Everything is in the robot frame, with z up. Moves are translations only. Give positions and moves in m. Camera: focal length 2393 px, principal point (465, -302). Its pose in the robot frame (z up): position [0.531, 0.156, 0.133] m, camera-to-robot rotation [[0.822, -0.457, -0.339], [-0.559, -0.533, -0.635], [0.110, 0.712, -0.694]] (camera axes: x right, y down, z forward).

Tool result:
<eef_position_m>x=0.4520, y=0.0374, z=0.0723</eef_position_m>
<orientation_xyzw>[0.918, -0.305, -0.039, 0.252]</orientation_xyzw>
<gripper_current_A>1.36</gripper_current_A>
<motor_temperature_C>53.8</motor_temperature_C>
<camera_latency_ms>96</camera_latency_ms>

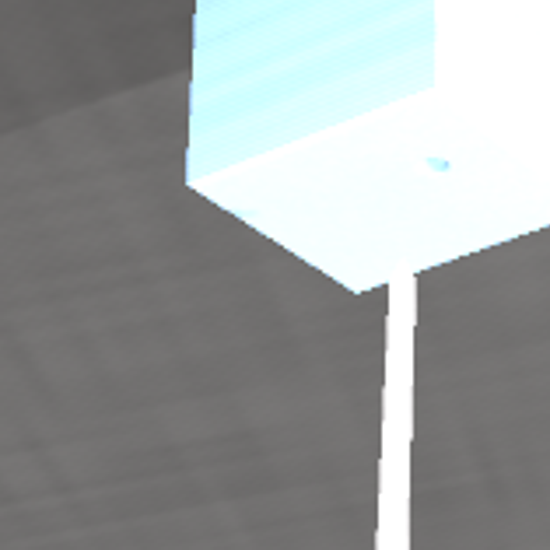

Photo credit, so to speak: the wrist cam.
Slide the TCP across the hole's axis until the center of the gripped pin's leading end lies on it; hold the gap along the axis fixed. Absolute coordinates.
x=0.4549, y=0.0374, z=0.0726
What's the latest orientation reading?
[0.918, -0.305, -0.039, 0.252]
